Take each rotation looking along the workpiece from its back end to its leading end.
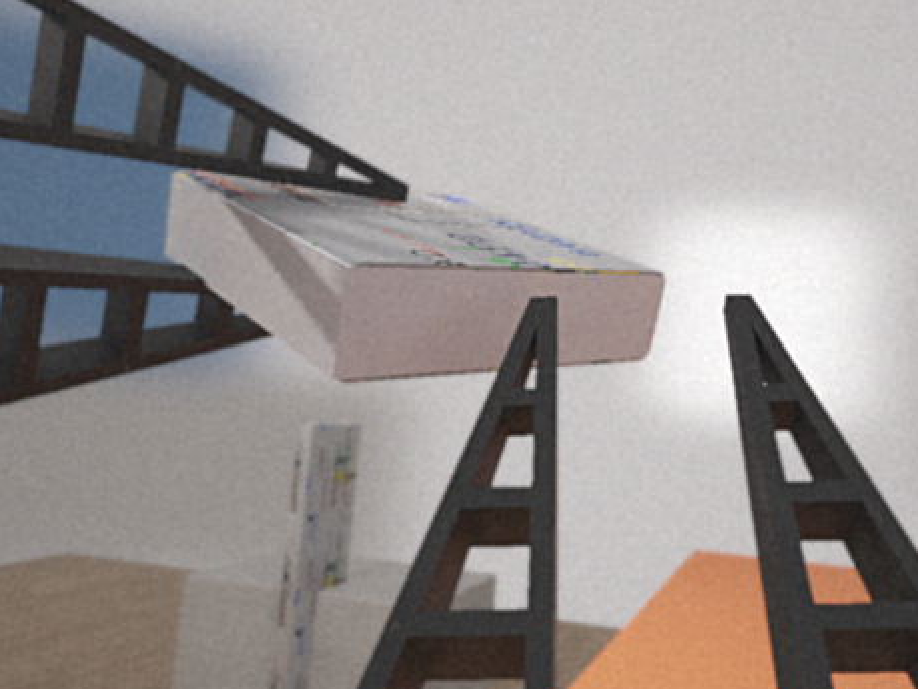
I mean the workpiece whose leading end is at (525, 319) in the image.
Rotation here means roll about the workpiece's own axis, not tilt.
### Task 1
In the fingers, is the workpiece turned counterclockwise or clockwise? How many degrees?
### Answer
Clockwise, 4°

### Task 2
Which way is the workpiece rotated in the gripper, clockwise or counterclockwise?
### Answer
Clockwise
